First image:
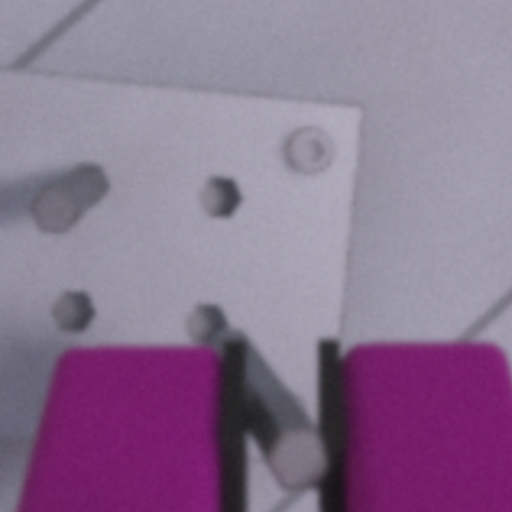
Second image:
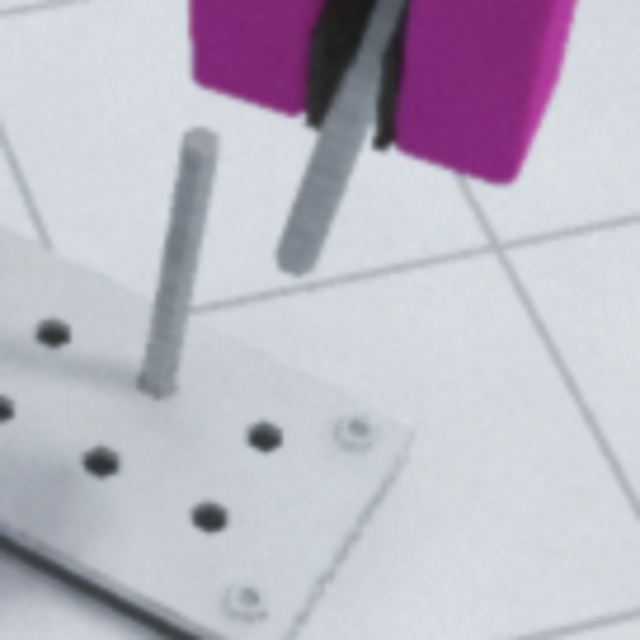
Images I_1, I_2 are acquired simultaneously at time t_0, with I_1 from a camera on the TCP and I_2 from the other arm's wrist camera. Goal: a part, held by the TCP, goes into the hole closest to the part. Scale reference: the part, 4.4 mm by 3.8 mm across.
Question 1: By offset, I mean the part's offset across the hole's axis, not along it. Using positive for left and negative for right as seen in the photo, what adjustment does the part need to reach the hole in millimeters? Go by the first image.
+2.2 mm
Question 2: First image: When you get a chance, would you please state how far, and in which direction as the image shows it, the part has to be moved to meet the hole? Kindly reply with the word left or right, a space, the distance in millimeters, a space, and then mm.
left 2.2 mm
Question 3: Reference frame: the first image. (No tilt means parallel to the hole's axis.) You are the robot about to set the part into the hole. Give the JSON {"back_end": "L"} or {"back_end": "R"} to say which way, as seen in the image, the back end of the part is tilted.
{"back_end": "R"}
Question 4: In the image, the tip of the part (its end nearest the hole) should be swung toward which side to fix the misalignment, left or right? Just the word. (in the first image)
right
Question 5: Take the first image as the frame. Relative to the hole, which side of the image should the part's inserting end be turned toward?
Right
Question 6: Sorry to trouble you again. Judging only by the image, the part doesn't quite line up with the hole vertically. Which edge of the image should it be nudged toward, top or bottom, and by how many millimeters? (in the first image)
Bottom, 3.0 mm
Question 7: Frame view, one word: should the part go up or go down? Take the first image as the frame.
down
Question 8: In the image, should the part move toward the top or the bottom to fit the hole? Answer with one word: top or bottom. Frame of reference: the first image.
bottom
